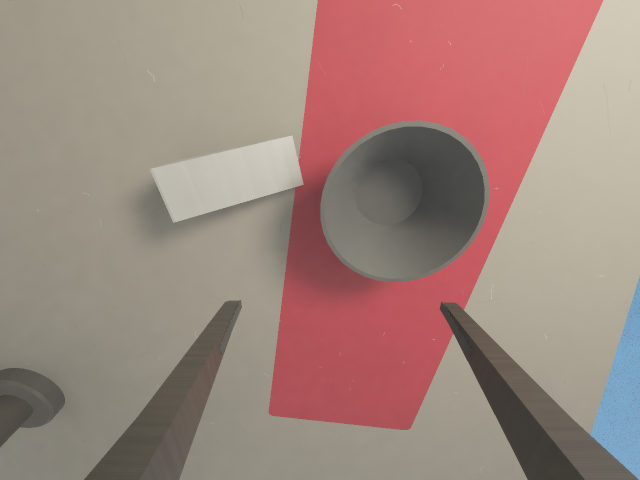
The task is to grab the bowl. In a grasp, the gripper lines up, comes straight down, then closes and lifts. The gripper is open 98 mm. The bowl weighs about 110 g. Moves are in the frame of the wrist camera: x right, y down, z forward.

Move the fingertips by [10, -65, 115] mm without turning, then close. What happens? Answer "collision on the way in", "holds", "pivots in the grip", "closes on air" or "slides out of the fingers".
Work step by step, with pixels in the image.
Open fingertips: [288, 203] and [396, 203]
Their height above the table: 9 mm
Way in: clear.
The fingers overlap it by 46 mm from their tips.
Width at the pads: 28 mm
Once gripped, the pads press on it about 15° from head-on.
Weight: about 110 g
Center of mass: [393, 199], 49 mm horizontally from the middle of where it's gripped
That's more twist than the pads can resist.
Answer: pivots in the grip

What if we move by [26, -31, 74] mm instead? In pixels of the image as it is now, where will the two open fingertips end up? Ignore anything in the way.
[303, 240] and [432, 241]

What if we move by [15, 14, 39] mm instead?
[282, 312] and [436, 313]

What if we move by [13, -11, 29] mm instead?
[277, 274] and [441, 276]

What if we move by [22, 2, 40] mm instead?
[293, 292] and [447, 293]
